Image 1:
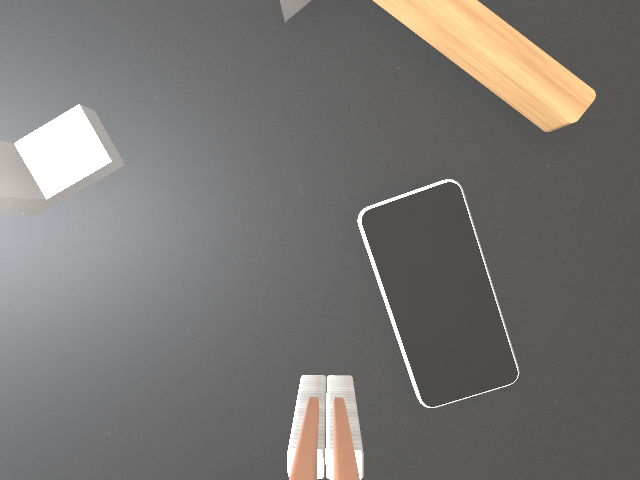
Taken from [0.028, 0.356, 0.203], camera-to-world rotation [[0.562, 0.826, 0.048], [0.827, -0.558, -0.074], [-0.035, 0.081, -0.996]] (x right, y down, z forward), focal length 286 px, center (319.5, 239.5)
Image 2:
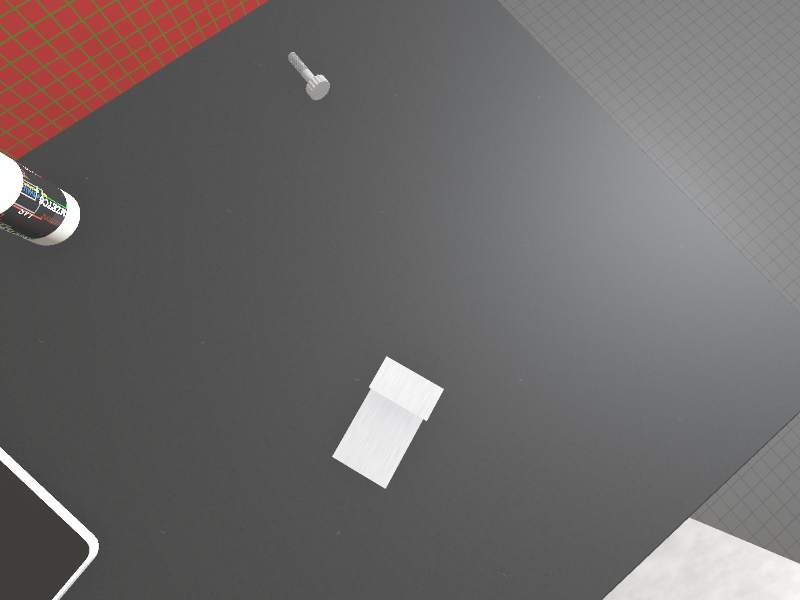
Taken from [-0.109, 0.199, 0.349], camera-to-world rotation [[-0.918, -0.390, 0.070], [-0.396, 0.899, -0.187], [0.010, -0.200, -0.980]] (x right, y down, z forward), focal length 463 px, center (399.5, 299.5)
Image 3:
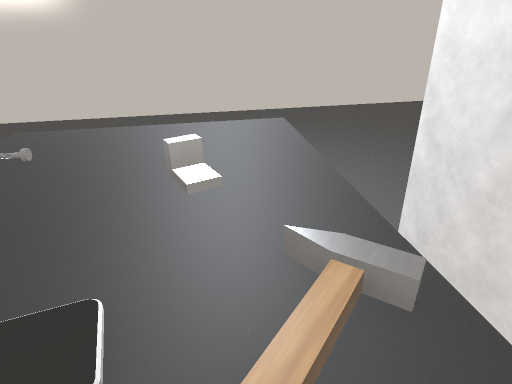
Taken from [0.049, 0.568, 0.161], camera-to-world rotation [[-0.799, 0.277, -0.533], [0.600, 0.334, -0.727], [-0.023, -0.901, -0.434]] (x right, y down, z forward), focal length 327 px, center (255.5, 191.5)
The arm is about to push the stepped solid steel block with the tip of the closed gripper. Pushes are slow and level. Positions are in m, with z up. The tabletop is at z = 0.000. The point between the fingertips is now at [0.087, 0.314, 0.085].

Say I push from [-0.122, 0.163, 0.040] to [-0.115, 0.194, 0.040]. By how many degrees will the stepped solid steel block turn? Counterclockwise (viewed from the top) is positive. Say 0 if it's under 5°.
0
